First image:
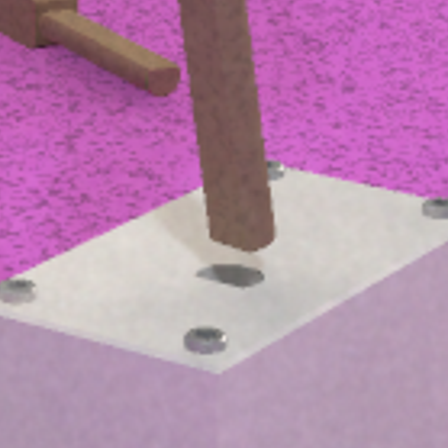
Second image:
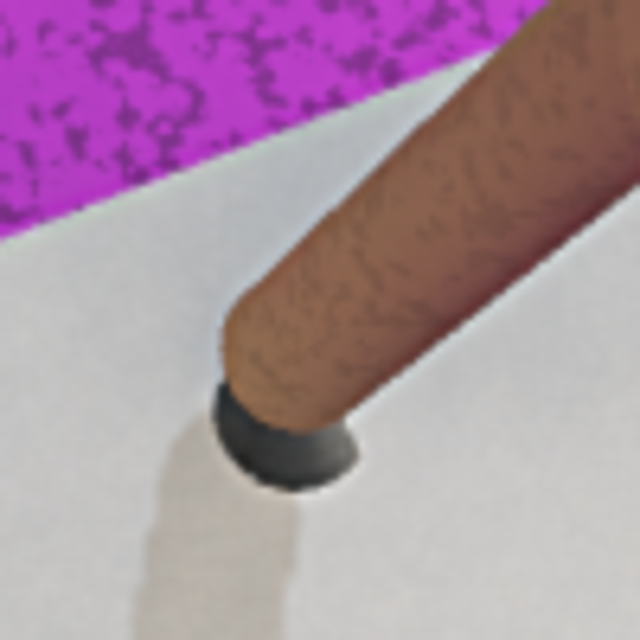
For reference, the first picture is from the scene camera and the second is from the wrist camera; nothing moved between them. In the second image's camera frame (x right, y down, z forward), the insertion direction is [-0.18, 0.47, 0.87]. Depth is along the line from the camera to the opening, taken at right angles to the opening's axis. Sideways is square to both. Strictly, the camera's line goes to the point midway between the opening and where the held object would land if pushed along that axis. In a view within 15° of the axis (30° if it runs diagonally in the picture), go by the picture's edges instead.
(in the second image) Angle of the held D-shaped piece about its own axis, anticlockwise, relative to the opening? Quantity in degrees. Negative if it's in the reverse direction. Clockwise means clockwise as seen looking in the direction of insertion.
-15

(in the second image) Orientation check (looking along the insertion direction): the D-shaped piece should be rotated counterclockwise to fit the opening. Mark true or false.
True

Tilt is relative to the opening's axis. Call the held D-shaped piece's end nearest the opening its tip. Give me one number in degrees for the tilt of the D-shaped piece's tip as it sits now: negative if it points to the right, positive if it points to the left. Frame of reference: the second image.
+8°

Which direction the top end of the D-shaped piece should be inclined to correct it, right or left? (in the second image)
It should be inclined to the left.
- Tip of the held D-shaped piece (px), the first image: (243, 241)
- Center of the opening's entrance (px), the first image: (229, 276)
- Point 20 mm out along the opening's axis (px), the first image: (232, 137)
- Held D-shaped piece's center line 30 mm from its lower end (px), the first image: (215, 36)
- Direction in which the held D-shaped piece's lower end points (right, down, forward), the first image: [0.13, 0.95, 0.30]
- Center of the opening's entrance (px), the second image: (293, 414)
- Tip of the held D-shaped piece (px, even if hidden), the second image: (292, 357)
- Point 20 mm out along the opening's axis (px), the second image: (364, 301)
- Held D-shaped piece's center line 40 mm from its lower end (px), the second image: (593, 95)
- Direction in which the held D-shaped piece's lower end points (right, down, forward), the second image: [-0.33, 0.44, 0.83]
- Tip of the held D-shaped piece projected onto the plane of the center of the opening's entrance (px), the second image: (275, 386)
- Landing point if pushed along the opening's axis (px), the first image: (242, 278)
